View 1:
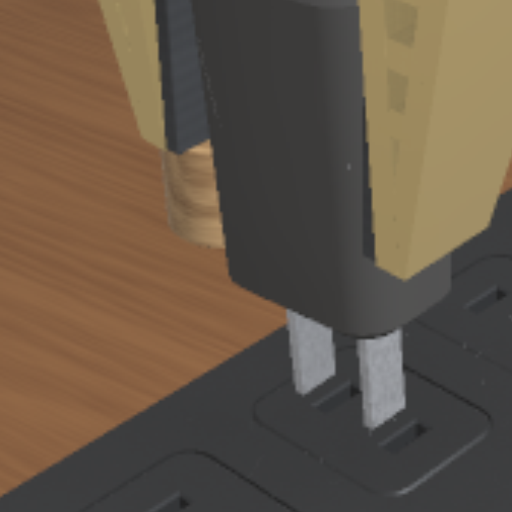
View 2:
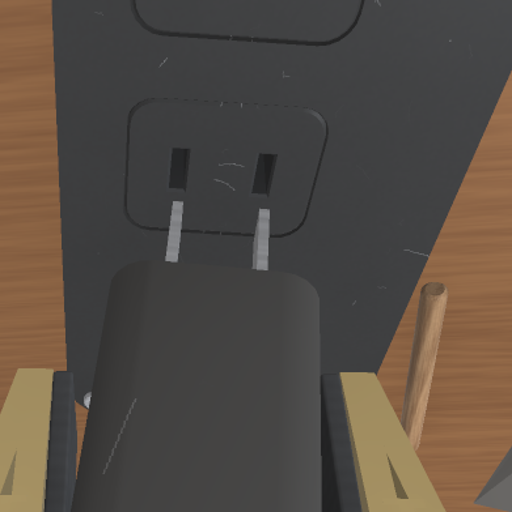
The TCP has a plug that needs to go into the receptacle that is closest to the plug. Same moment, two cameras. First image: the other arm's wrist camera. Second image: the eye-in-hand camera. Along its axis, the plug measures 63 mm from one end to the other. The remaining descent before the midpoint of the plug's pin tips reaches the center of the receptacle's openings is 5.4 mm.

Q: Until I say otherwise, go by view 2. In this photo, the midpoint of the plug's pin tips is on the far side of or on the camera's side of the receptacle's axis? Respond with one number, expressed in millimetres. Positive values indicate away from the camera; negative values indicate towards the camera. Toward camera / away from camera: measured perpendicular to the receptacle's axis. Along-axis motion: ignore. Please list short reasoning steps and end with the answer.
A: View 2: leading end at [219, 220], receptacle at [220, 173]
View 1: leading end at [350, 400], receptacle at [371, 416]
Let g be the gap along the axis, d the offset away from view 2's camera, and s the offset to the right in view 2
s ≈ -0.3 mm
In view 2 it looks 6.7 mm out along the axis: 0.61 g + 0.79 d = 6.7
In view 1 it looks 2.1 mm out along the axis: 0.77 g - 0.51 d - 0.38 s = 2.1
Solving: g = 5.4 mm, d = 4.3 mm
Final answer: +4.3

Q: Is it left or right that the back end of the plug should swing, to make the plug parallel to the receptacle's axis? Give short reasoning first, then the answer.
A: Leading end at [219, 220]
50 mm back along its center line: [195, 503]
If it were straight, that would be at [223, 506]
The difference has a component of 27.7 px left
At about 8.48 px/mm, that's 27.7 / 8.48 = 3.3 mm
Its back end leans asin(3.3 / 50) = 4° that way, so its leading end points right
Final answer: Right

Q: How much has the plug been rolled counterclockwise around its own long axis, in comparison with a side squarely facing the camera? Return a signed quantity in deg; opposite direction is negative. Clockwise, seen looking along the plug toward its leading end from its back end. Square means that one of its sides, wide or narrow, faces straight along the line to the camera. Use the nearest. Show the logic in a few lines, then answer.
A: Across its leading end, its midline runs from [172, 216] to [266, 224]
Square to the camera, that would run from [172, 217] to [266, 223]
So it's rolled about 2° clockwise
Final answer: -2
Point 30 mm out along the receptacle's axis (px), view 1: [366, 233]
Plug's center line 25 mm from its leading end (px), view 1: [335, 240]
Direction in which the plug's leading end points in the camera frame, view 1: [0.05, 0.81, 0.59]
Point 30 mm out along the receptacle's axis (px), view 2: [222, 322]
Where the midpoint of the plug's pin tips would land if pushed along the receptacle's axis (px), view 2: [218, 196]
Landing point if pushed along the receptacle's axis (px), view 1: [351, 431]
